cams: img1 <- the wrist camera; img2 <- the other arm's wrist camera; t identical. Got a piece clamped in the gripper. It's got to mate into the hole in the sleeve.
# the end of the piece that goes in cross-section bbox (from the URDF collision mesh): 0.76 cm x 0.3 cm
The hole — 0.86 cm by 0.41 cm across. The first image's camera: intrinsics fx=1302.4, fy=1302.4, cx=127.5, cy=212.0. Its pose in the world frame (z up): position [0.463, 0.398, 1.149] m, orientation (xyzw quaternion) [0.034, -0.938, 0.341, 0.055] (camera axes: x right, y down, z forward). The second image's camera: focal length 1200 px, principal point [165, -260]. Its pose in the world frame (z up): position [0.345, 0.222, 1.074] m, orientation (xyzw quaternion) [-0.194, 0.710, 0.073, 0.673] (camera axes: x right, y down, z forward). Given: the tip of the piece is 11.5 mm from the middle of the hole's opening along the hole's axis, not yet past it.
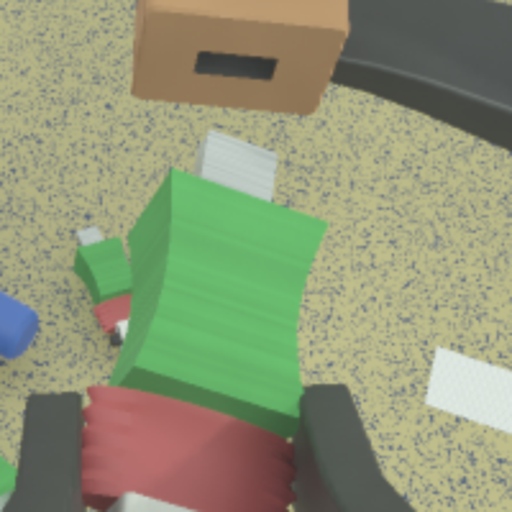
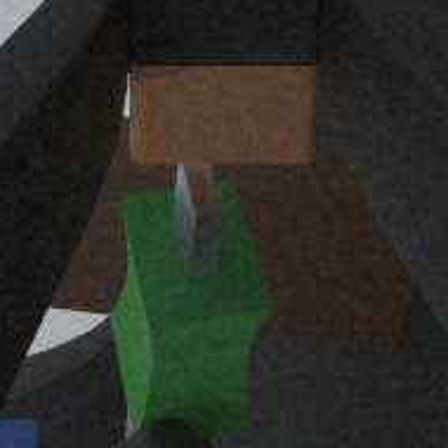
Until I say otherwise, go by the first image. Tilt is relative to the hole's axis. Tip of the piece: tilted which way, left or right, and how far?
7° to the right
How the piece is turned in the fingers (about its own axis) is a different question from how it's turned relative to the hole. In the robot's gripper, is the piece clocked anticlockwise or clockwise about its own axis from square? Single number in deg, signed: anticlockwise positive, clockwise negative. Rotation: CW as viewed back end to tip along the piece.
-20
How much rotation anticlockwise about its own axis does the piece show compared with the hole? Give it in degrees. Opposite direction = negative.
-13
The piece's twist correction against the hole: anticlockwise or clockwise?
The twist correction is anticlockwise.
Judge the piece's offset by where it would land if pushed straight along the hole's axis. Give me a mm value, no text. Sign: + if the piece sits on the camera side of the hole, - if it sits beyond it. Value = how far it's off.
1.4
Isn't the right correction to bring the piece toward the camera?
No
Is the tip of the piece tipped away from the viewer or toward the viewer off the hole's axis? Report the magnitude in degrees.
5 deg away
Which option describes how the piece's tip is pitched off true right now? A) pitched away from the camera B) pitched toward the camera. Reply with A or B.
A
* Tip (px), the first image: [237, 149]
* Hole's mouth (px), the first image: [235, 65]
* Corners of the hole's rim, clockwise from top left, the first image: [198, 50], [279, 58], [271, 80], [192, 73]
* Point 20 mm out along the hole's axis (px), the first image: [234, 228]
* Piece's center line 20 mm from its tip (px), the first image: [211, 316]
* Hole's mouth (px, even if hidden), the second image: [217, 91]
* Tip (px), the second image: [201, 184]
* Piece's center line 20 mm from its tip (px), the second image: [185, 309]
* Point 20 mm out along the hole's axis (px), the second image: [214, 247]
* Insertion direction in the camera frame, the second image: [0.00, -0.93, -0.37]
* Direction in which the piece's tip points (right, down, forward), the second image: [0.07, -0.87, -0.49]
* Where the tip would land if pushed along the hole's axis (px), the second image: [203, 91]
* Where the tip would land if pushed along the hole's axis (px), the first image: [238, 58]
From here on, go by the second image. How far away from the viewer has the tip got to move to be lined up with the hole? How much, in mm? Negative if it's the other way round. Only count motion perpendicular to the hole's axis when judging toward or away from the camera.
0.1
